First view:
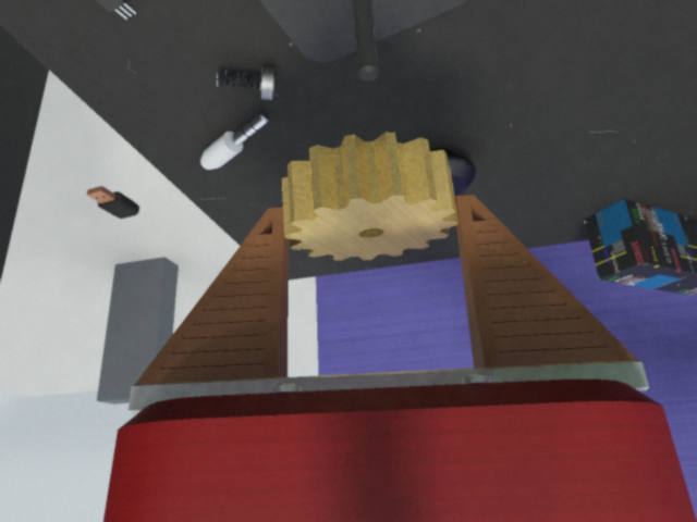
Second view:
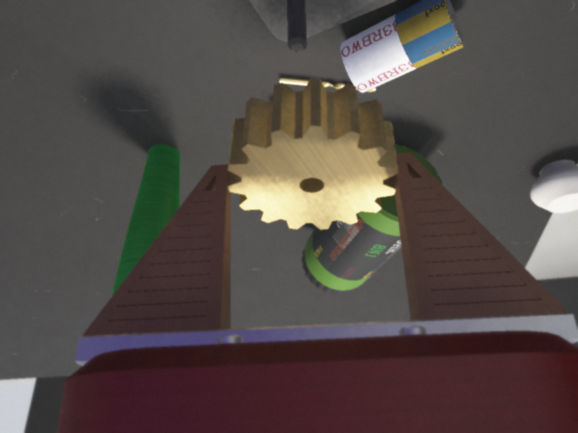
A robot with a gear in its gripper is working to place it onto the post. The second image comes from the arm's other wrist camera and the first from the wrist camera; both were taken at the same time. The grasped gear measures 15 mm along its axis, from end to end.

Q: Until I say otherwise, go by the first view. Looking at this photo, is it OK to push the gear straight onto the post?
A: Not yet. Tilt the gear's rear end 5° toward the viewer, pivoting on its leading end. Shift the gear 3.1 mm to the right and 1.0 mm away from the viewer. Then push it straight on.

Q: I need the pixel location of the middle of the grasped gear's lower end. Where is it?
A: (365, 178)

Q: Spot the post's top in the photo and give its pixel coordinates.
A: (368, 76)

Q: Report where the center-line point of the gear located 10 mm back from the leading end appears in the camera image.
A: (369, 213)

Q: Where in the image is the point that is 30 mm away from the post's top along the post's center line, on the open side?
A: (376, 163)

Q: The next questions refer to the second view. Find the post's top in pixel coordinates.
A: (297, 47)

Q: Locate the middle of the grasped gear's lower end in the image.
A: (311, 140)

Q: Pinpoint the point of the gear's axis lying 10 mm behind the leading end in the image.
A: (311, 168)

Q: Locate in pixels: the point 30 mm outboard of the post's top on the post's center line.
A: (299, 124)

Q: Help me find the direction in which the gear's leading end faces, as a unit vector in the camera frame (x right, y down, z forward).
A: [0.02, -0.84, 0.54]

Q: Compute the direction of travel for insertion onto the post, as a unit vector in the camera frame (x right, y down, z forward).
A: [-0.01, -0.88, 0.47]

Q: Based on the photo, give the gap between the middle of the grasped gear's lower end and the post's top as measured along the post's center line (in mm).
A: 34.8 mm

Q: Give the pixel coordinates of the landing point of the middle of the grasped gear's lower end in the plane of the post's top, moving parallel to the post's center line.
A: (307, 49)

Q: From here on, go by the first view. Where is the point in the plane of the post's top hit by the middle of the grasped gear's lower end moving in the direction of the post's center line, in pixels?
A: (357, 75)
